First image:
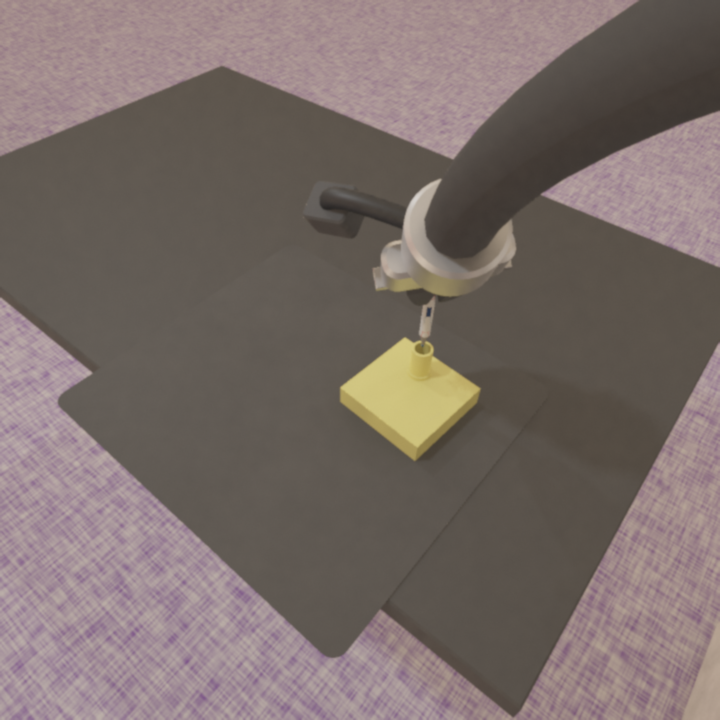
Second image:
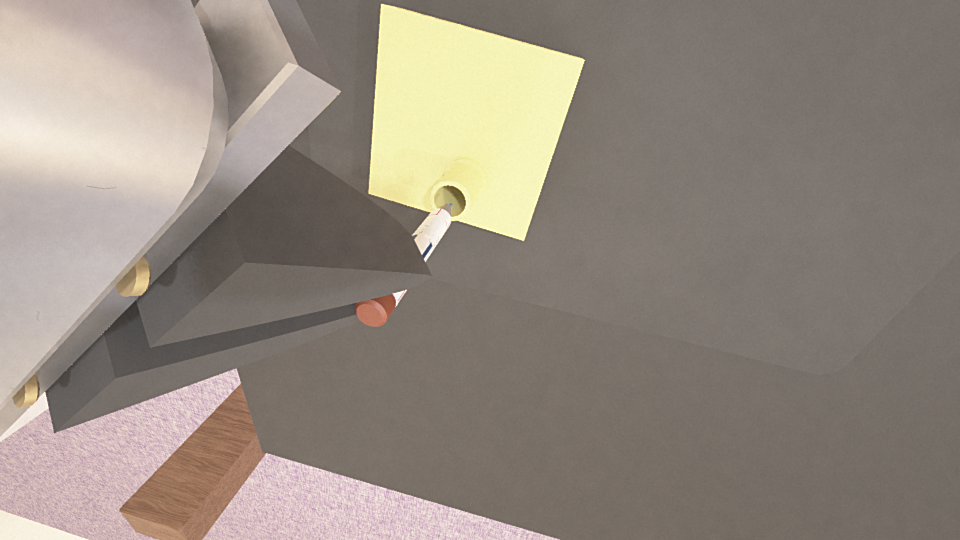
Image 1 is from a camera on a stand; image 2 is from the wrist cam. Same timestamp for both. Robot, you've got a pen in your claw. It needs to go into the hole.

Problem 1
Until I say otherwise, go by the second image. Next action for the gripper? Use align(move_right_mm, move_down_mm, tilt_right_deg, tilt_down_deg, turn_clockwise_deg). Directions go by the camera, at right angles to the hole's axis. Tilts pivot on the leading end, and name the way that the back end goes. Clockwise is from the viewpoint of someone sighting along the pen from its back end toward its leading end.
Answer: align(-0.8, -1.1, 0, 0, 0)
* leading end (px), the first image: [422, 347]
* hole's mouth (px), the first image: [422, 348]
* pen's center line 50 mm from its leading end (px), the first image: [428, 308]
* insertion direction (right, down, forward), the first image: [-0.02, 0.66, 0.75]
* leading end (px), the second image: [451, 203]
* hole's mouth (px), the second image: [449, 201]
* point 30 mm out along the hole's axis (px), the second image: [430, 227]
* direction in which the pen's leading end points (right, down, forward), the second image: [0.20, -0.50, 0.84]
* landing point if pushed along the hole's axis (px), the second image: [451, 203]
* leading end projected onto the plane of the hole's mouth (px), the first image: [422, 347]
